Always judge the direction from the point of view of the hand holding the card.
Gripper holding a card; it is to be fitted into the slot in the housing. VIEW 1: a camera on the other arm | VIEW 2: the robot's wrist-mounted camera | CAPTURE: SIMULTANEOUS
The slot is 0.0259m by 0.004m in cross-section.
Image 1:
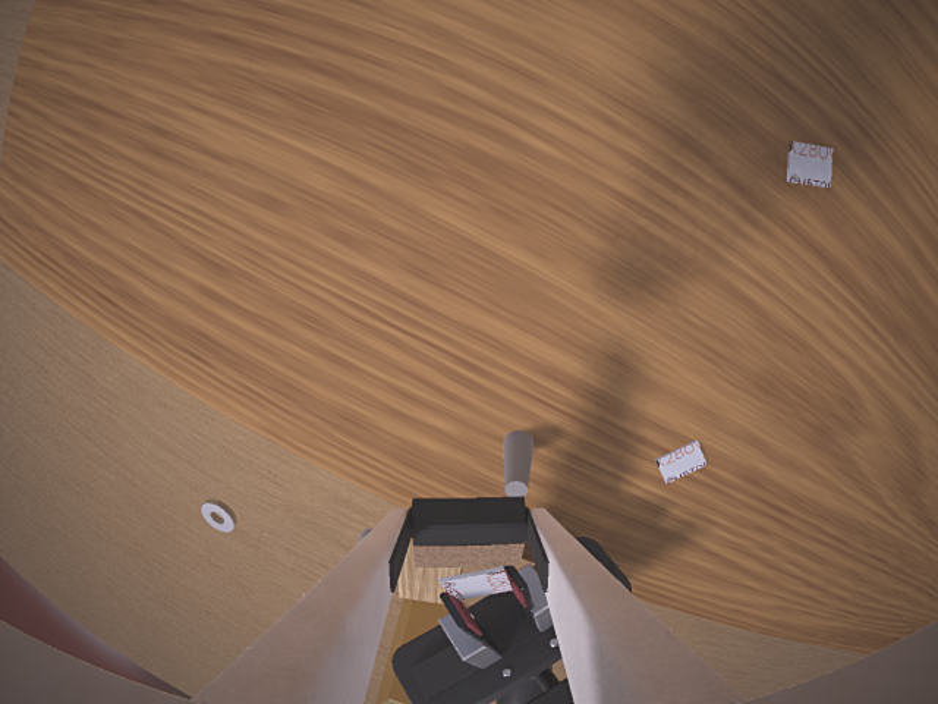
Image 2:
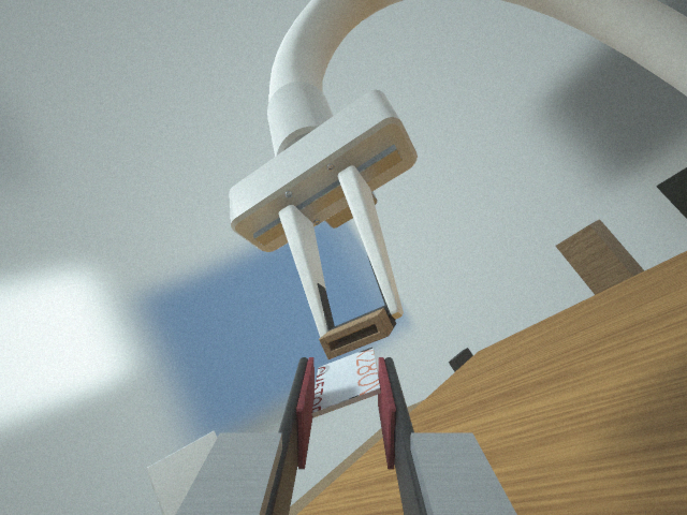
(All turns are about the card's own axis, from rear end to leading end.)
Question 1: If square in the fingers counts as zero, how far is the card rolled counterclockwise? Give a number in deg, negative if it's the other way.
22.1
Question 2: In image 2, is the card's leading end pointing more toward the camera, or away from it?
away
